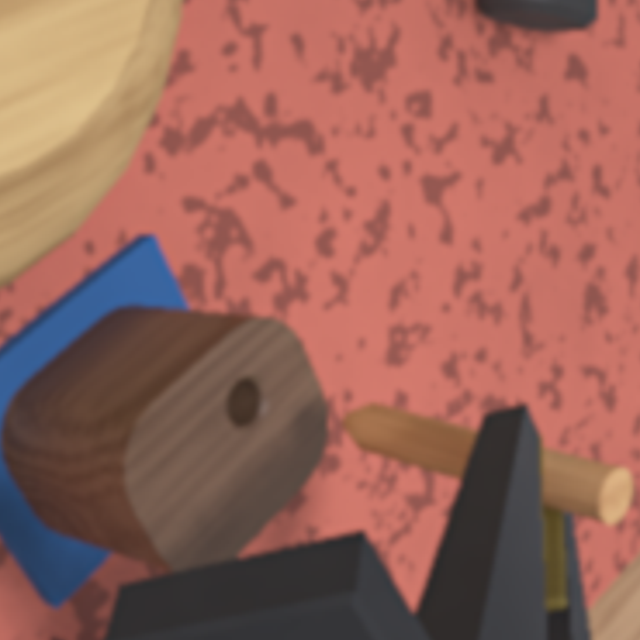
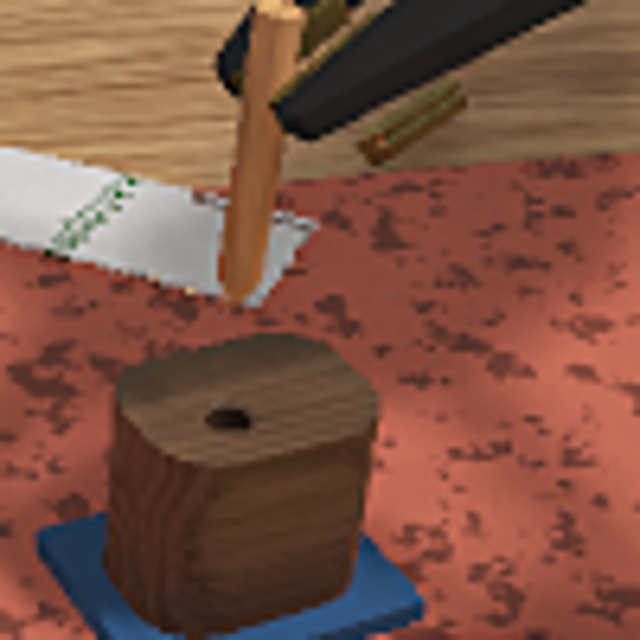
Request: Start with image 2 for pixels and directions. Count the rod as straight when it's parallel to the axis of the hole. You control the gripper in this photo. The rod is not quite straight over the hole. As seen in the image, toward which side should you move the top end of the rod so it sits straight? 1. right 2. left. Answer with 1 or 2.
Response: 2

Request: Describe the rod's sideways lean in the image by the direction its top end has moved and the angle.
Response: Right, 4°

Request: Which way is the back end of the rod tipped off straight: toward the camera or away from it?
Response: The back end is tipped away from the camera.

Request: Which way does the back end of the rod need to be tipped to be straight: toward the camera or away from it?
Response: The back end needs to be tipped toward the camera.
